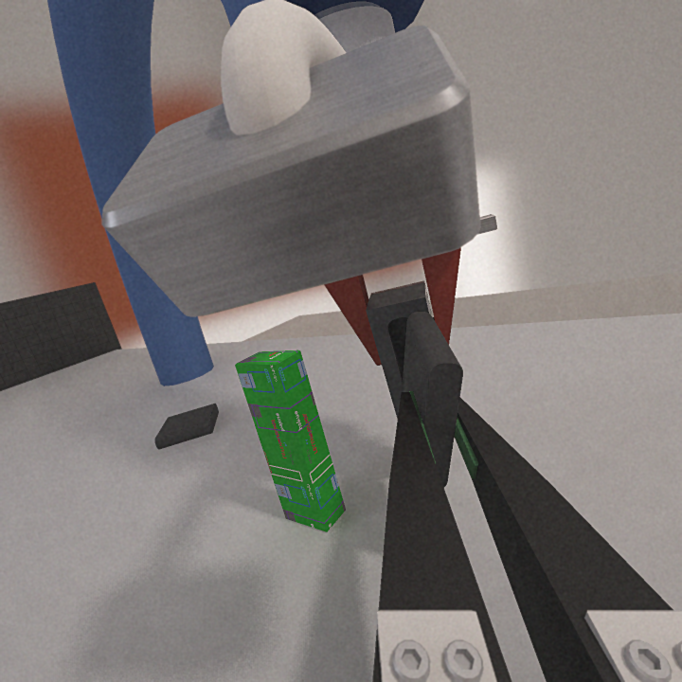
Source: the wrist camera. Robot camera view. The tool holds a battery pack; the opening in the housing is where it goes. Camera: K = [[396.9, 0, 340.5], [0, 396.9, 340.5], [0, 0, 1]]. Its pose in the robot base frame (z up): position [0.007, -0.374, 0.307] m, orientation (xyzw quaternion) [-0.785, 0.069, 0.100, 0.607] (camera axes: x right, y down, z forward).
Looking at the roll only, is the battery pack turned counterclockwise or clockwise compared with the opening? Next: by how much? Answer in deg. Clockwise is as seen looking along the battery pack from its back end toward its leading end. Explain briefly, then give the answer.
Across its leading end, its midline runs from (403,367) to (428,367)
Matched to the opening, that would run from (403,370) to (427,364)
So it's rolled about 17° clockwise
=> 17° clockwise

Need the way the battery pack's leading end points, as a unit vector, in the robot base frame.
[0.03, 0.99, 0.17]

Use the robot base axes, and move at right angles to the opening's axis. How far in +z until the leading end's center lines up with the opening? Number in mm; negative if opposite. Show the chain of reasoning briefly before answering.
Move right ≈ -1.4 mm, along [0.97, -0.16, -0.20]
Move away from the camera ≈ 4.5 mm, along [-0.16, 0.19, -0.97]
z: -1.4 × -0.2 + 4.5 × -0.97 = -4.1 mm
=> -4.1

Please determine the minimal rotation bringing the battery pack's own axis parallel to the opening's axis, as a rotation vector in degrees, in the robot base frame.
[0, 2, -10]

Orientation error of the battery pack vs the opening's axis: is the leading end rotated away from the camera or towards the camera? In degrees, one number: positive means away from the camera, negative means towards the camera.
1

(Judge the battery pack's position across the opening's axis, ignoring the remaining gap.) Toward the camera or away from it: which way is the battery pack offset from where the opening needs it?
Toward

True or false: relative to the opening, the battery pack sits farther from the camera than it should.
False

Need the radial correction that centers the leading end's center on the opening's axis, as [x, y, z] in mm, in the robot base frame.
[-2.1, 1.1, -4.1]

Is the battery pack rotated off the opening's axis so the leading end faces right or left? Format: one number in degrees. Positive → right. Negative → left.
-10

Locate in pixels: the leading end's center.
(415,367)

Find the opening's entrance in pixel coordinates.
(412,371)

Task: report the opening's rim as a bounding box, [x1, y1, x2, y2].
[385, 316, 436, 420]

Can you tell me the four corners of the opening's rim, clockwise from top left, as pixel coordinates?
(385,321), (412,316), (436,417), (412,420)

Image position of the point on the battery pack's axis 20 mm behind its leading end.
(424,391)

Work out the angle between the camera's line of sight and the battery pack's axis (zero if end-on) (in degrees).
30

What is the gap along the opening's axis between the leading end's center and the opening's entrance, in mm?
4.0

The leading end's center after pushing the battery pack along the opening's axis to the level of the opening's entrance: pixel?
(415,363)
